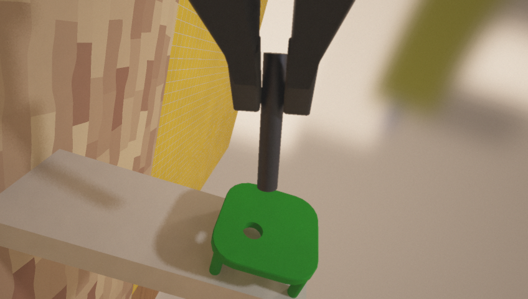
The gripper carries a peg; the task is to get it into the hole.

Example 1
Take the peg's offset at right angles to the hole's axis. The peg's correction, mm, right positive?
0.7 mm
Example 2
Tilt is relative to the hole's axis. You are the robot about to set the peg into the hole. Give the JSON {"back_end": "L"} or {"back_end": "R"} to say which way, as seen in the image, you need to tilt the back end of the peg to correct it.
{"back_end": "R"}
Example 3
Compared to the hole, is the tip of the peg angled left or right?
Right.
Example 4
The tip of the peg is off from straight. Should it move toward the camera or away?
away
